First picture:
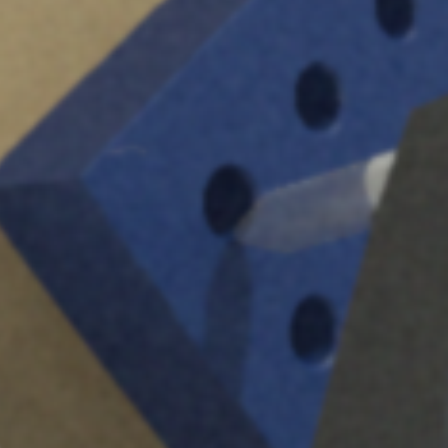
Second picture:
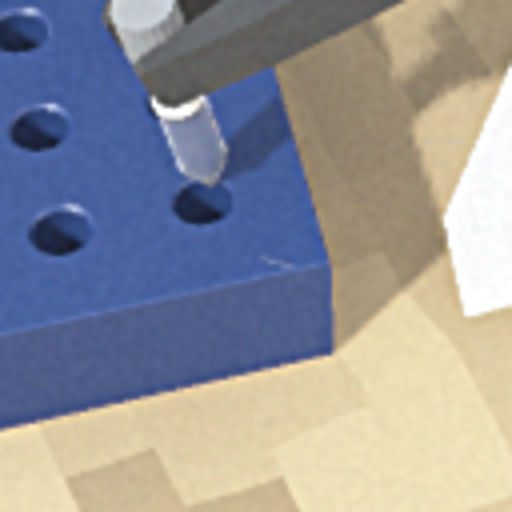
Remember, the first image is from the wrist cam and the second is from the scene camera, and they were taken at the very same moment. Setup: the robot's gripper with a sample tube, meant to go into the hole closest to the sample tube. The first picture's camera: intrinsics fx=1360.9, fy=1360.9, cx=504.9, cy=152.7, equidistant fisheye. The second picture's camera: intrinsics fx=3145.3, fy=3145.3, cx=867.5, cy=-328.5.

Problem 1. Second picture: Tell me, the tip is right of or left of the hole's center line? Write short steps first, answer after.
Tip at (211, 180), hole at (203, 200)
Gap along the axis ≈ 0.4 mm
Pushed straight in, it lands at (212, 182)
Its miss has a component of 9.9 px right
Scale that way ≈ 5.74 px/mm
Offset = 9.9 / 5.74 = 1.7 mm
Final answer: right

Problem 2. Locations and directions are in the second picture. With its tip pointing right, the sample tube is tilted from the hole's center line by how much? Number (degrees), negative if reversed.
+10

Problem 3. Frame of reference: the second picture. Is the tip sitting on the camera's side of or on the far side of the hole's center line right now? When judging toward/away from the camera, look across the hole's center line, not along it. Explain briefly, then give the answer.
The second picture: tip at (211, 180), hole at (203, 200)
The first picture: tip at (238, 234), hole at (232, 204)
Let g be the gap along the axis, d the offset away from the second picture's camera, and s the offset to the right in the second picture
s ≈ 1.7 mm
In the second picture it looks 3.2 mm out along the axis: 0.65 g + 0.76 d = 3.2
In the first picture it looks 4.2 mm across the axis (down is positive): 0.87 d + 0.49 s = 4.2
Solving: g = 0.4 mm, d = 3.9 mm
Final answer: far side

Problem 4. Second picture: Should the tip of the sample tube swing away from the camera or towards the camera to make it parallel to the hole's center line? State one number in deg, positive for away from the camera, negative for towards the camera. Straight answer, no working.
-6
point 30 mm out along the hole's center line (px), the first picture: (394, 192)
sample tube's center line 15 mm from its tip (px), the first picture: (319, 209)
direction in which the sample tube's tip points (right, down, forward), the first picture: [-0.84, 0.25, 0.49]
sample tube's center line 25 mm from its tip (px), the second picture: (180, 102)
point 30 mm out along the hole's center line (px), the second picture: (194, 85)
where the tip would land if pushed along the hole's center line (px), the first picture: (237, 234)

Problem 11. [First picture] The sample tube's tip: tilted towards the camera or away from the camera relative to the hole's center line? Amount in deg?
5° towards
